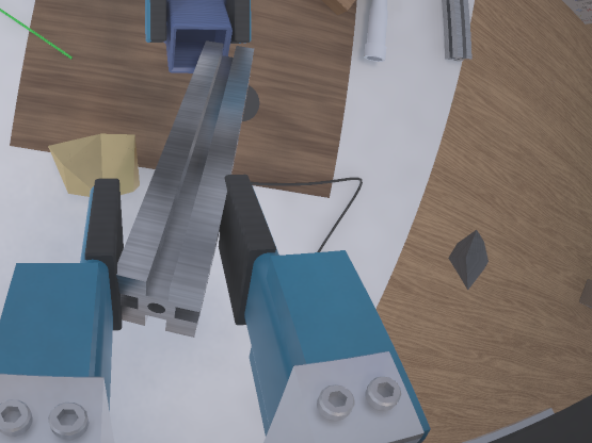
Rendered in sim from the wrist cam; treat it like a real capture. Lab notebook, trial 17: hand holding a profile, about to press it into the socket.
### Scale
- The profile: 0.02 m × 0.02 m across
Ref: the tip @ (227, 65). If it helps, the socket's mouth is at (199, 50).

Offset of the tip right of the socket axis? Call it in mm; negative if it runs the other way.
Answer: 10
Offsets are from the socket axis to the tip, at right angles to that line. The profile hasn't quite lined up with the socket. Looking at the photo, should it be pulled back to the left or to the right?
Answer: It should be pulled back to the left.
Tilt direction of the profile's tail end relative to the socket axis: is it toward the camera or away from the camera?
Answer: Toward
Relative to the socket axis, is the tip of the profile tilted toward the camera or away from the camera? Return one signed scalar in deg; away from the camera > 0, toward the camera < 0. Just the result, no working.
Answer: 15
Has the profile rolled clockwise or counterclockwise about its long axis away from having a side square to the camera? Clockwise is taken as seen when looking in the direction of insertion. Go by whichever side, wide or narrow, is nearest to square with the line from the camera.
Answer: Counterclockwise
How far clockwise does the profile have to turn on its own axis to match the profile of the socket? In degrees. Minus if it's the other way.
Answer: 1
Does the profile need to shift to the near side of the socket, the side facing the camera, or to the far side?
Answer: near
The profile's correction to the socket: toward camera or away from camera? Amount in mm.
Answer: Toward camera, 6 mm.
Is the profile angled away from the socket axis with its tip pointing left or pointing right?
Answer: Right
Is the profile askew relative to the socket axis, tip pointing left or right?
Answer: Right
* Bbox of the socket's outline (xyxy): [173, 30, 226, 69]
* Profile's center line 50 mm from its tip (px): (208, 135)
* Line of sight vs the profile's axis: 29 deg
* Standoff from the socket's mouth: 6 mm
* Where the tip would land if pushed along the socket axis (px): (225, 56)
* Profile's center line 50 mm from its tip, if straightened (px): (248, 159)
